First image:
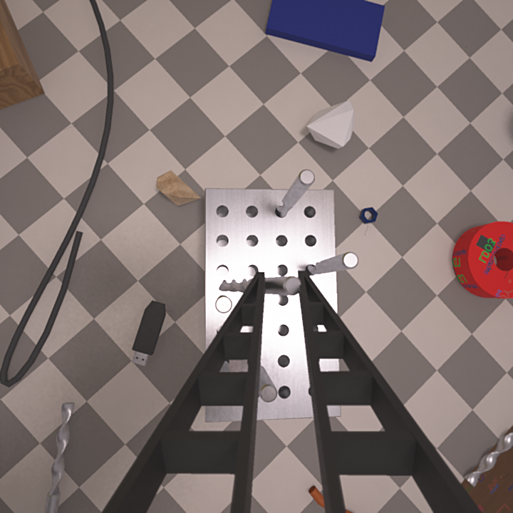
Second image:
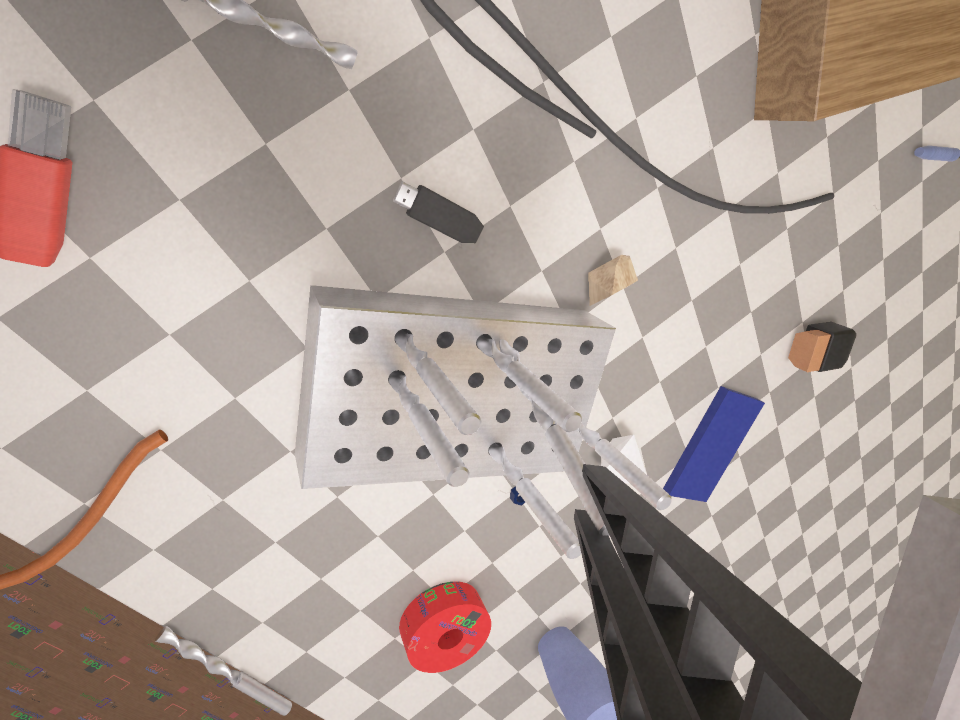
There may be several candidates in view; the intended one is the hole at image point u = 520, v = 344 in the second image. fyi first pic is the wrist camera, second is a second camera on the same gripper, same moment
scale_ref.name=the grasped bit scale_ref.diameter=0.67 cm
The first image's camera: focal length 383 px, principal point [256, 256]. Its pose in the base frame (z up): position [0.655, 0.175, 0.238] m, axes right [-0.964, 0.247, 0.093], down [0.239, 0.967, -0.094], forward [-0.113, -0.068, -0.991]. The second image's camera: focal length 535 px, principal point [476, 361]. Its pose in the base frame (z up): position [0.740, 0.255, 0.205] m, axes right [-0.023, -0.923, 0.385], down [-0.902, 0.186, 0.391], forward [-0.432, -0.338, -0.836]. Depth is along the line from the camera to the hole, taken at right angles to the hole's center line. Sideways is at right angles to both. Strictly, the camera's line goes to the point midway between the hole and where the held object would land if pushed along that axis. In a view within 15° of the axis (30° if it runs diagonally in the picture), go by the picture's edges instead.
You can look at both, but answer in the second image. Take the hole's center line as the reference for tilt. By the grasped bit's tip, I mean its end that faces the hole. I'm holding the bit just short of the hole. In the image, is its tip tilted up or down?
Up
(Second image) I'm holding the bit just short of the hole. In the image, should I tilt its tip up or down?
Down
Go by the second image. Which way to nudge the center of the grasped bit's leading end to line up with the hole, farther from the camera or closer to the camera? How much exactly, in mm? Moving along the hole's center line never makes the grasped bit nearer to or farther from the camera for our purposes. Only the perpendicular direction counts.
7.1 mm farther
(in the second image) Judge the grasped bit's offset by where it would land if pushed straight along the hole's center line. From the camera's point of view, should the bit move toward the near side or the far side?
Toward the far side.
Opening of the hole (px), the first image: [222, 270]
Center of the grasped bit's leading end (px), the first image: [222, 285]
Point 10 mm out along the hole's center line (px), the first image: [222, 269]
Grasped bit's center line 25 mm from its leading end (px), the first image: [236, 285]
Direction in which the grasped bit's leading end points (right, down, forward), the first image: [-0.35, 0.07, 0.93]
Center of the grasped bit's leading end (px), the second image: [504, 344]
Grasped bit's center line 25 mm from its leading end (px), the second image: [527, 385]
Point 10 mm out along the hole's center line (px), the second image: [532, 353]
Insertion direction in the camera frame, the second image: [-0.38, -0.39, 0.84]
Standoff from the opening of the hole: 1.6 mm
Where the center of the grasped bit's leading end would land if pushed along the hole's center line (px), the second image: [502, 343]
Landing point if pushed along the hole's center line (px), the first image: [222, 285]
